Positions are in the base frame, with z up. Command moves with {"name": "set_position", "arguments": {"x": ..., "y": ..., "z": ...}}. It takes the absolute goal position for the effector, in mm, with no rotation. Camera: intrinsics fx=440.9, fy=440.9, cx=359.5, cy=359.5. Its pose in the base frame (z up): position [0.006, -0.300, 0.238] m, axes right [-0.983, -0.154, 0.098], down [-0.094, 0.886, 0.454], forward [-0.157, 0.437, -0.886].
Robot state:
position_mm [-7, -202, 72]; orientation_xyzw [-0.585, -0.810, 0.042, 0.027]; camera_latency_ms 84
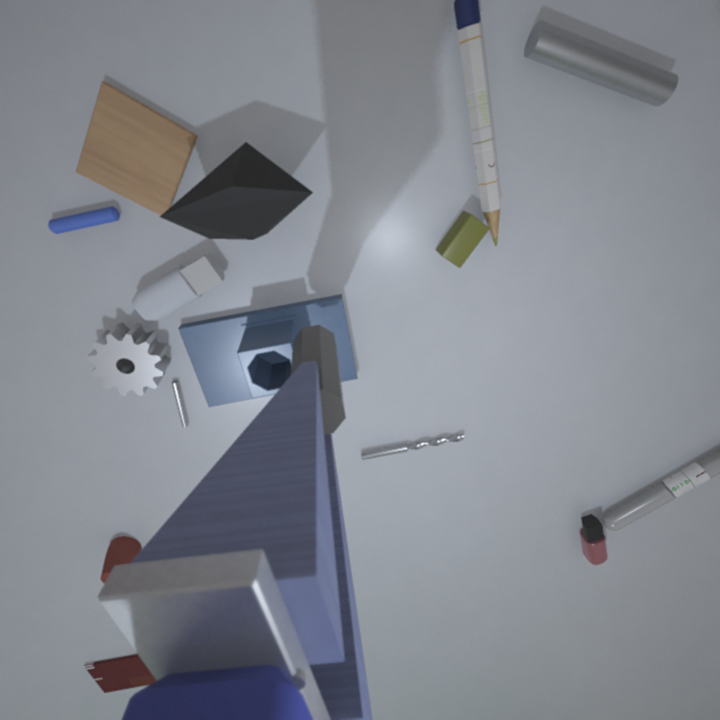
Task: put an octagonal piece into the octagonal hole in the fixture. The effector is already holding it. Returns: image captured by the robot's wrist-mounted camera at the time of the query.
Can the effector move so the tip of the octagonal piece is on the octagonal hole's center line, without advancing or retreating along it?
{"name": "set_position", "arguments": {"x": 15, "y": -183, "z": 72}}
